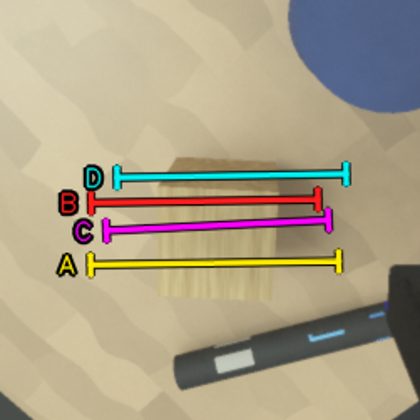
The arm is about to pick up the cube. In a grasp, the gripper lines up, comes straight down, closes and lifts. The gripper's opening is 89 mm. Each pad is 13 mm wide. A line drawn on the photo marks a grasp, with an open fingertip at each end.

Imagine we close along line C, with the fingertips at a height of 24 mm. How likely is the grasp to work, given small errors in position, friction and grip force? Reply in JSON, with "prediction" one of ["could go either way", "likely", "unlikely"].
{"prediction": "likely"}
